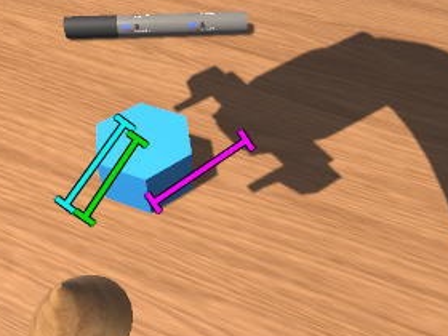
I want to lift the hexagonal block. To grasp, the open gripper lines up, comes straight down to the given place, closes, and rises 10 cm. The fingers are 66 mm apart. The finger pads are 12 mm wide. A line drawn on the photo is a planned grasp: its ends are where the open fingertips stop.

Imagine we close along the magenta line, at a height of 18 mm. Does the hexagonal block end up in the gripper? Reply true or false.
false
